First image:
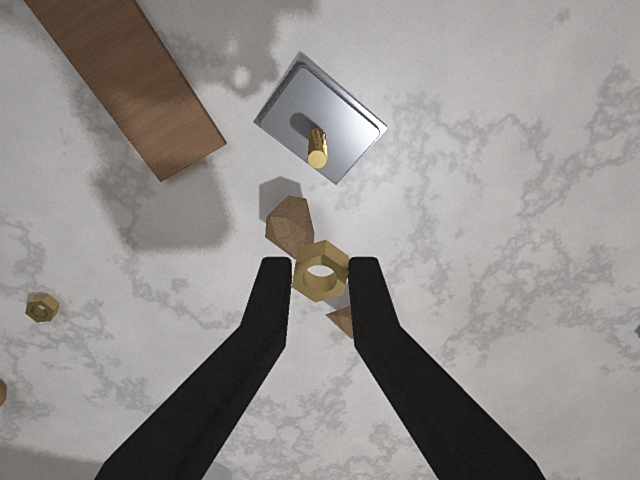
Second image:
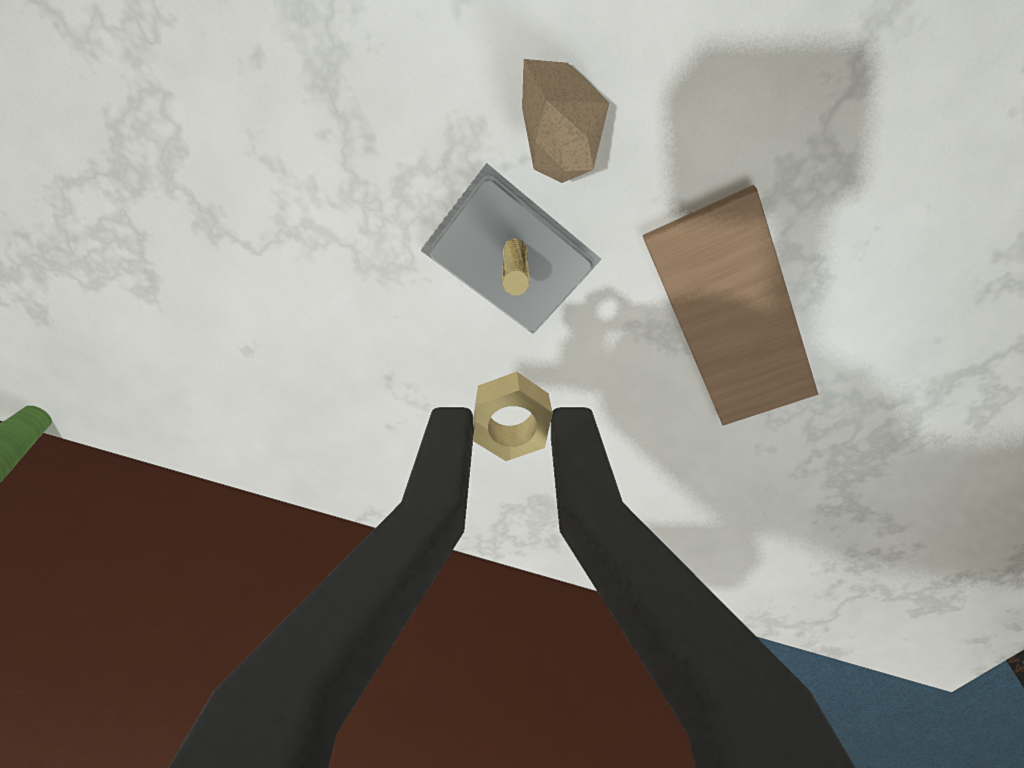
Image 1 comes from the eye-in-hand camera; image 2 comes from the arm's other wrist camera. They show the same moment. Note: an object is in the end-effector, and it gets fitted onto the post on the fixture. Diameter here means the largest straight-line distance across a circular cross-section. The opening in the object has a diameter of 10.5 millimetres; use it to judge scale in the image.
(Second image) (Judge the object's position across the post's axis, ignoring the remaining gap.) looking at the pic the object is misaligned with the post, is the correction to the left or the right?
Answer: to the right
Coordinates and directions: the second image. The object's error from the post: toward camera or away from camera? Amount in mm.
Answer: Toward camera, 3.3 mm.
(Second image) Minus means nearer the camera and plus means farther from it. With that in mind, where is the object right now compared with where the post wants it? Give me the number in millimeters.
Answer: -3.3 mm
